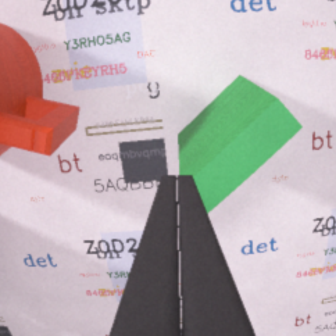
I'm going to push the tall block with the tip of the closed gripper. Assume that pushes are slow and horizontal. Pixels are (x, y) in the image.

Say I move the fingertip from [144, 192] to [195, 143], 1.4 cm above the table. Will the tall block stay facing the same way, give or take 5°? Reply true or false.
true
